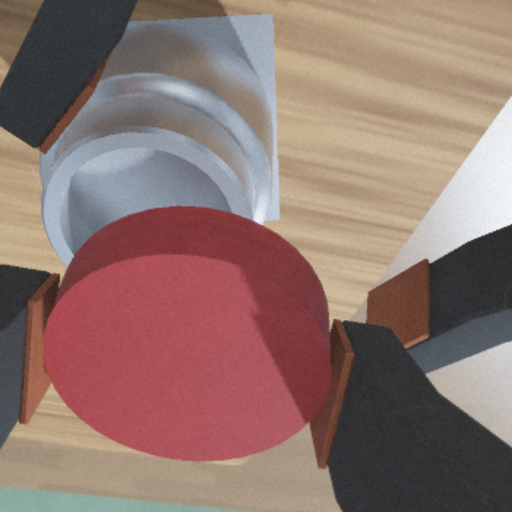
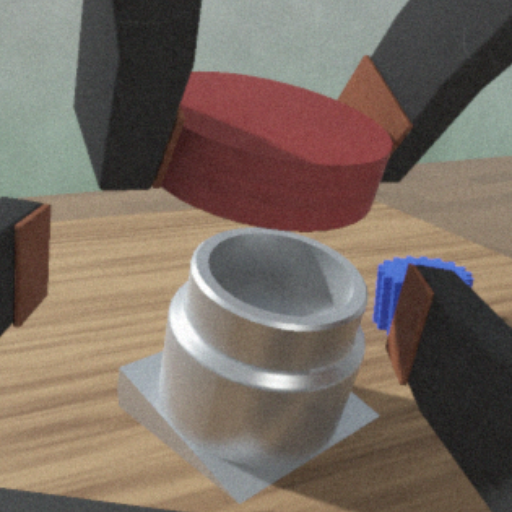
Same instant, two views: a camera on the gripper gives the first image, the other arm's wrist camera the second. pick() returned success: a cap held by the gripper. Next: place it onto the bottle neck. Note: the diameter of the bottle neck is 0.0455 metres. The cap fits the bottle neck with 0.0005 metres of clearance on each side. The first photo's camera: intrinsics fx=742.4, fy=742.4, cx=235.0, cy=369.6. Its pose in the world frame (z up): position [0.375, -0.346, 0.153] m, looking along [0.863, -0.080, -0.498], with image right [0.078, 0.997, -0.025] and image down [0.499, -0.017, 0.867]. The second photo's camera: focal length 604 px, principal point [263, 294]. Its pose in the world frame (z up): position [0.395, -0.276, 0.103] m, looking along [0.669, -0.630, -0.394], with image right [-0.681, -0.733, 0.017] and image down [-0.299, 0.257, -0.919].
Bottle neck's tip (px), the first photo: [147, 227]
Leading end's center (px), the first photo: [194, 320]
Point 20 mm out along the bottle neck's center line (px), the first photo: [133, 286]
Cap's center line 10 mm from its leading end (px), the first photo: [188, 357]
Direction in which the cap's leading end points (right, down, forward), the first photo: [0.06, -0.70, 0.71]
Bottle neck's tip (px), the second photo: [281, 271]
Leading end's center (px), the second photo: [259, 173]
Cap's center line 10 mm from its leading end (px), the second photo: [268, 129]
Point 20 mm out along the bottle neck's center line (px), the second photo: [299, 200]
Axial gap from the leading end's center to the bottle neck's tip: 27.1 mm
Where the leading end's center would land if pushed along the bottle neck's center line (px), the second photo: [237, 276]
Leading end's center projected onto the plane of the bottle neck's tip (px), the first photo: [205, 237]
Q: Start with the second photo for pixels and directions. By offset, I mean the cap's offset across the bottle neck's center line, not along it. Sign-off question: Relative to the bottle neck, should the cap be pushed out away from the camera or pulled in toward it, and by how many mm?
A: Out away from the camera, 7.2 mm
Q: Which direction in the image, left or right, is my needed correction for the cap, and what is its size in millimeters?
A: Right, 10.2 mm
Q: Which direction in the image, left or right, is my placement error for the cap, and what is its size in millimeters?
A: Left, 10.2 mm
